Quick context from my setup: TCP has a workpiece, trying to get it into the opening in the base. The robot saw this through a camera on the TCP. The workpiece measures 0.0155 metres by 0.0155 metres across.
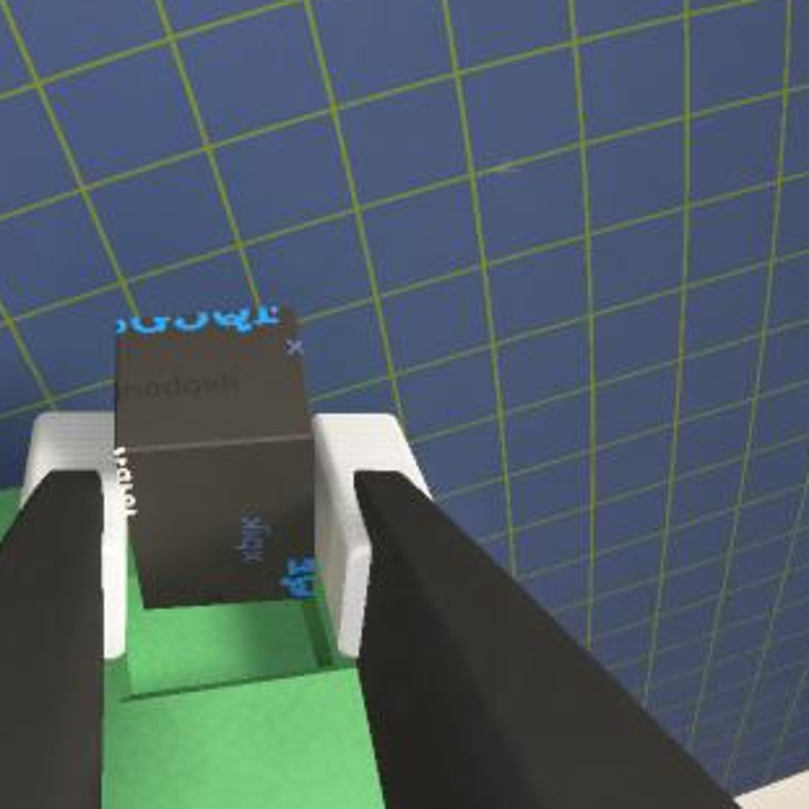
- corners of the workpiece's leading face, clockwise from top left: (142,482), (298,471), (313,599), (144,611)
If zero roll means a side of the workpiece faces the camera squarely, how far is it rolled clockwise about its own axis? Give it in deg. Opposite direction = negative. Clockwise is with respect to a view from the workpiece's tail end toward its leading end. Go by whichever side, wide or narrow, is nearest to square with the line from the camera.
+1
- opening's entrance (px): (217,588)
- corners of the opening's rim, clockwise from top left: (107,526), (292,501), (335,655), (132,685)
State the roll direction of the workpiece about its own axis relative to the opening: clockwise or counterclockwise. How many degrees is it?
clockwise, 7°
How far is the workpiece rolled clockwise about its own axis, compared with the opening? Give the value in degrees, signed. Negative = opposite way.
+7
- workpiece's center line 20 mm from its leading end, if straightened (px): (226,385)
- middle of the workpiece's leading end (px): (224,538)
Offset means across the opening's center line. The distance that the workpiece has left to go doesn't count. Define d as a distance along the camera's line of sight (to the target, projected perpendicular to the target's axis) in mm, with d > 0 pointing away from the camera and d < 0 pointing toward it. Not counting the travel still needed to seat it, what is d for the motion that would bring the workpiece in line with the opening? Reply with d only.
2.8
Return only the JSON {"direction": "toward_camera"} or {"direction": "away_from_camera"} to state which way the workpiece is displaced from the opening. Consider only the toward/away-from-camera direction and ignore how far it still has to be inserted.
{"direction": "toward_camera"}
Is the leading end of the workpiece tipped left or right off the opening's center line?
right
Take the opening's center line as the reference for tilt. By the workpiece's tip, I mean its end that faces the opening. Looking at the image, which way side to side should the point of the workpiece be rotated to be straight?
Left
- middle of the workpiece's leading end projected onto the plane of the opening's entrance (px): (223,610)
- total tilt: 4°
